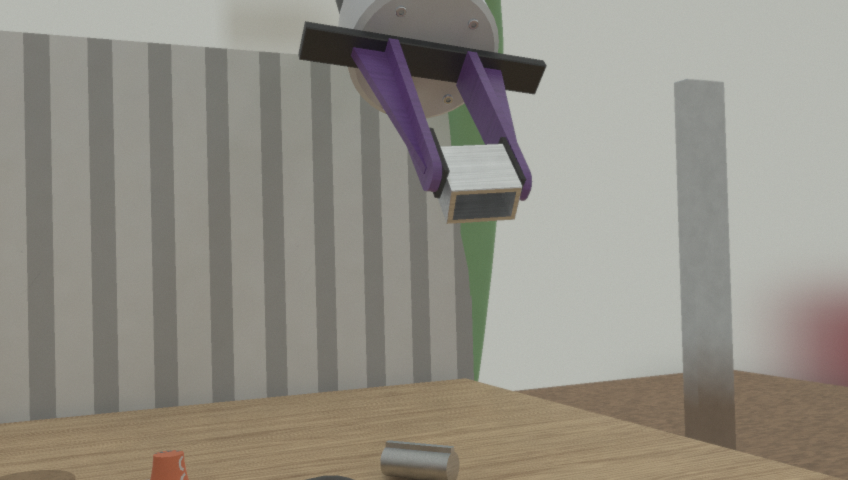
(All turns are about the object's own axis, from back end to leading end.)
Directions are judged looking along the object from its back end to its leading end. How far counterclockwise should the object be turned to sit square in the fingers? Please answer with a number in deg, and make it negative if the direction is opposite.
11
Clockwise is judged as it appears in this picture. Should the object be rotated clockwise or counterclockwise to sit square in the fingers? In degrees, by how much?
Clockwise, 11°
